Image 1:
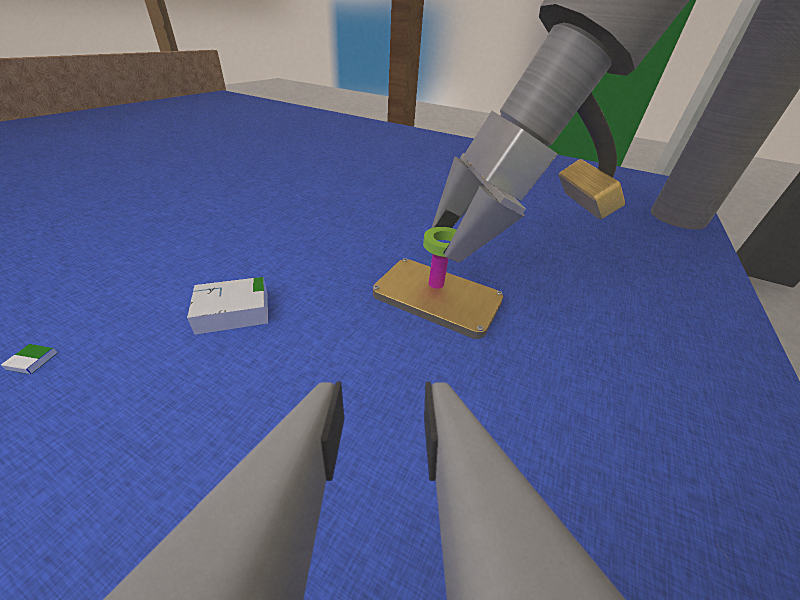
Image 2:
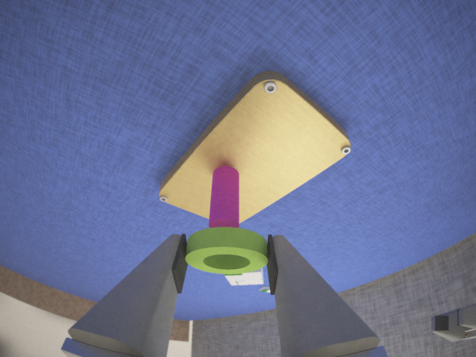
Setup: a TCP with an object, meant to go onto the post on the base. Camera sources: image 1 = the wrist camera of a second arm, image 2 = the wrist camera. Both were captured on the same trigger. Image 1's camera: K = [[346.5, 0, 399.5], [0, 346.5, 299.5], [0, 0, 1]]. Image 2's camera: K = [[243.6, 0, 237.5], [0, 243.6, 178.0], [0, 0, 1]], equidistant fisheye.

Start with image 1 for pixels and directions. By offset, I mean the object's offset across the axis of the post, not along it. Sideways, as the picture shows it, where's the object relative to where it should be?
Too far right
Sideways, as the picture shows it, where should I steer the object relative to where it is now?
Further left
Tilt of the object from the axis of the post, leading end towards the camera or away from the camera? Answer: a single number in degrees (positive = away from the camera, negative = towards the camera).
0
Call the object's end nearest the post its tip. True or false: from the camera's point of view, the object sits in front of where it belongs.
True
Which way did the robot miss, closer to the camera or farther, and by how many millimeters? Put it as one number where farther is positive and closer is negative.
-1.5 mm
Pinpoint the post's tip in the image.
(440, 254)
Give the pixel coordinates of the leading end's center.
(444, 245)
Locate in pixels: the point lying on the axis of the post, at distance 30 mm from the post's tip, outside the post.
(445, 227)
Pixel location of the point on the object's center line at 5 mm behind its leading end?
(444, 241)
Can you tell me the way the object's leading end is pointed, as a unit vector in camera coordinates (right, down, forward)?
[-0.06, 0.77, 0.63]
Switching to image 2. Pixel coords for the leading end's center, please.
(227, 244)
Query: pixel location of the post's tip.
(223, 226)
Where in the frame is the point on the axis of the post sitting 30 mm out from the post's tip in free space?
(222, 280)
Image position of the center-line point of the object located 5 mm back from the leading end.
(226, 253)
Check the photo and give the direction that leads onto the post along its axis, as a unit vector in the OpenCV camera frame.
[0.00, -0.78, 0.63]
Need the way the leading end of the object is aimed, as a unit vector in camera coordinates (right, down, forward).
[0.00, -0.78, 0.63]
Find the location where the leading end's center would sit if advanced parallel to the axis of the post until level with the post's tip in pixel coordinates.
(227, 225)
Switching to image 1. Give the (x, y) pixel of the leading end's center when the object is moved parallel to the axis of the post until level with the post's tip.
(442, 256)
